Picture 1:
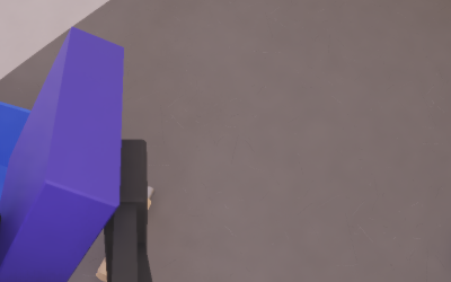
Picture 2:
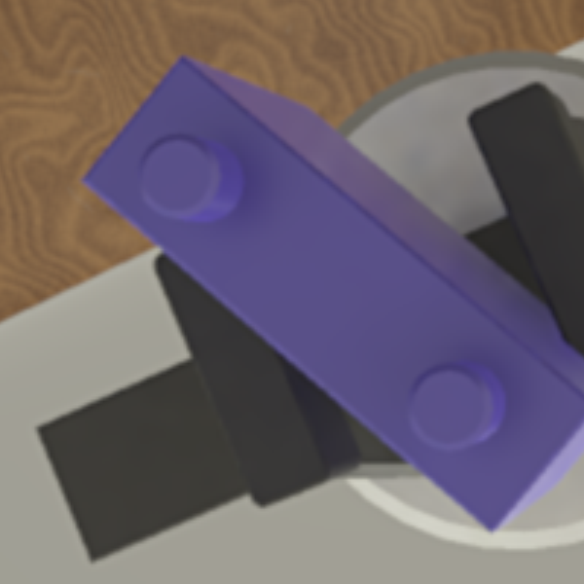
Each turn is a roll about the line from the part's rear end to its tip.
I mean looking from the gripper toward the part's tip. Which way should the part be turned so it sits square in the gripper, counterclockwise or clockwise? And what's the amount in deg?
Counterclockwise, 26°

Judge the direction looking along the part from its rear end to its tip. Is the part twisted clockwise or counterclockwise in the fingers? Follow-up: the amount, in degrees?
Clockwise, 26°

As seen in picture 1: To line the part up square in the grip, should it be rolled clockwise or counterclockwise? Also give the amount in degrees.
Counterclockwise, 26°
